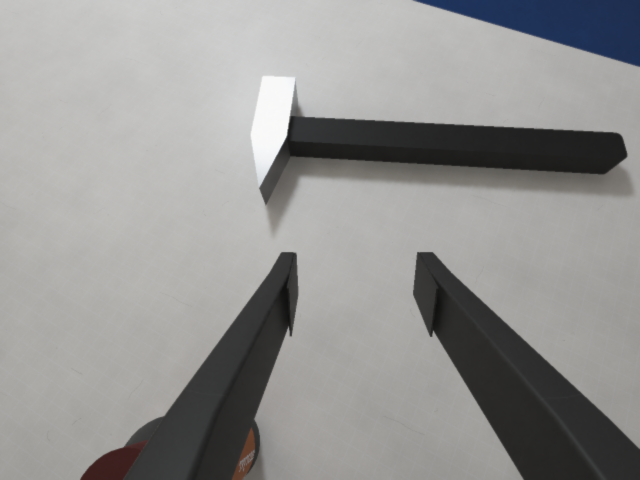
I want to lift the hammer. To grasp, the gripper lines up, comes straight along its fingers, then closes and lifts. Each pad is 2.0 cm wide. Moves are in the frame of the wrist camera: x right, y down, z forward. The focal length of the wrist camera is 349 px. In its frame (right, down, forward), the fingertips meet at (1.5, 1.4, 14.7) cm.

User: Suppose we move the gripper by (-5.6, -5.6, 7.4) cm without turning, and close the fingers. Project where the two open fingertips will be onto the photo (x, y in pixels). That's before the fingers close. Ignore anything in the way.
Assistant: (216, 174) and (293, 173)

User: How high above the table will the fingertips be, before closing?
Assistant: 3.7 cm

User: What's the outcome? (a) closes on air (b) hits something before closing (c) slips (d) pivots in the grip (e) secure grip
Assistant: a

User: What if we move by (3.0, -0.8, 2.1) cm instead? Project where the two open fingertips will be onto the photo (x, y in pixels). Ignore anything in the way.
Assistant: (363, 252) and (466, 252)

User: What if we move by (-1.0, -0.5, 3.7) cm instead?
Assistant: (282, 257) and (375, 257)
